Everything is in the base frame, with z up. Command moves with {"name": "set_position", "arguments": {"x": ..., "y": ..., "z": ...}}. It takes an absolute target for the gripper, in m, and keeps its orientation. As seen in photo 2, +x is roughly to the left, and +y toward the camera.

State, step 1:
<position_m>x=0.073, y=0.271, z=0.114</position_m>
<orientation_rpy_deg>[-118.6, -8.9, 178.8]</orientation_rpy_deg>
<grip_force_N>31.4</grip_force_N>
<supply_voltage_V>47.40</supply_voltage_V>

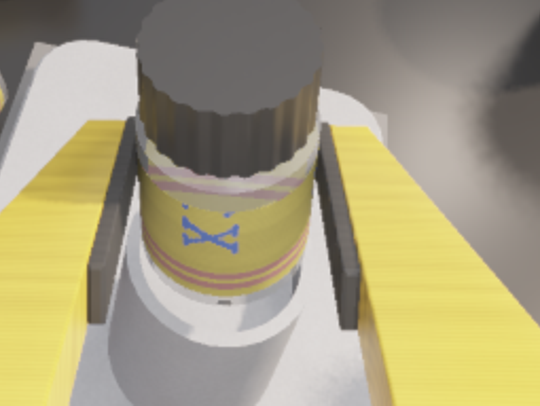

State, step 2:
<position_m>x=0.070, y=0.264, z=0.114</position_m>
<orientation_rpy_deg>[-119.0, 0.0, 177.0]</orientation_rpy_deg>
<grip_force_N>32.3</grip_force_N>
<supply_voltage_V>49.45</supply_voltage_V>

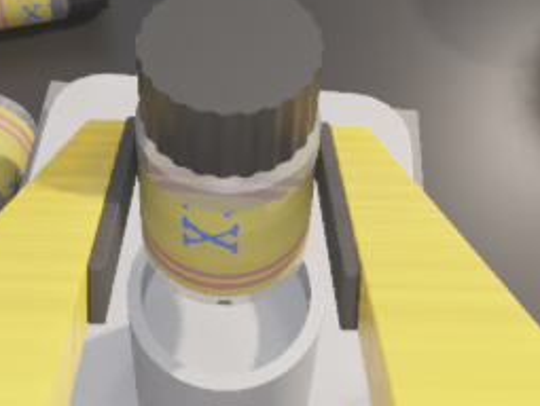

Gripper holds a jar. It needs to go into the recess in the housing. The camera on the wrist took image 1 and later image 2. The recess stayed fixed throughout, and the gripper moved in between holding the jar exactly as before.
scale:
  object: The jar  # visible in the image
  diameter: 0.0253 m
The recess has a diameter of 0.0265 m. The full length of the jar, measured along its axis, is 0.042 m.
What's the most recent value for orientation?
[-119.0, 0.0, 177.0]

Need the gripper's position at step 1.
x=0.073, y=0.271, z=0.114

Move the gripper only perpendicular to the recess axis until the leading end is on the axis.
{"name": "set_position", "arguments": {"x": 0.070, "y": 0.268, "z": 0.114}}
